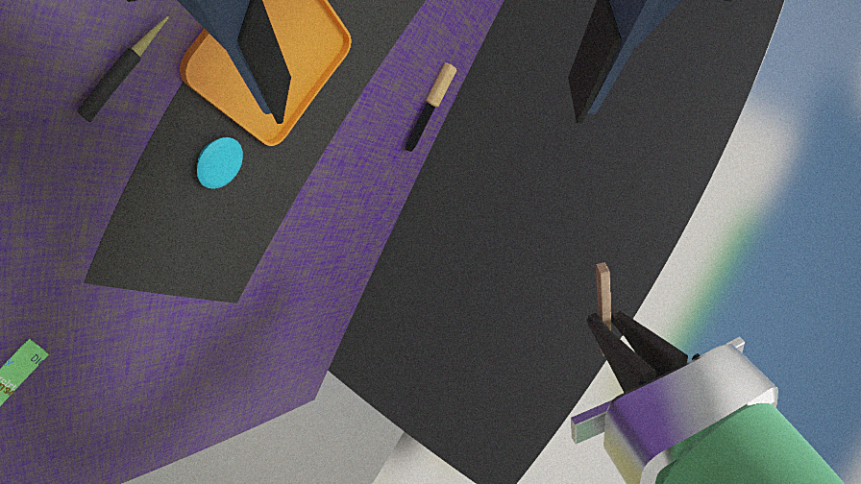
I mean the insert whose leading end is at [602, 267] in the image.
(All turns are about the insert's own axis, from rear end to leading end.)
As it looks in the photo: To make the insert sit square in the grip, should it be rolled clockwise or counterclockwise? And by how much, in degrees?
12.1 deg counterclockwise
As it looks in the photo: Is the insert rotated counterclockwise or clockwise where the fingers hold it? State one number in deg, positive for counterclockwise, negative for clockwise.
-12.1
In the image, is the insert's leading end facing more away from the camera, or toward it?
Toward
